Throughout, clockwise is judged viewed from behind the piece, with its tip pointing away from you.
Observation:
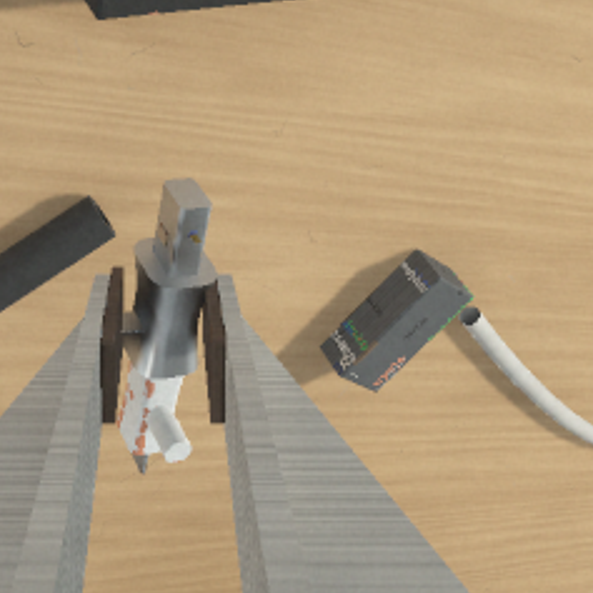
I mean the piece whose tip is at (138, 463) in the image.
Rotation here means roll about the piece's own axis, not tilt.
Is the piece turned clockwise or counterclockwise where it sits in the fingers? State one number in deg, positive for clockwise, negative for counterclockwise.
-21
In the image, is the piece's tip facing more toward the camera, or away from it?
away
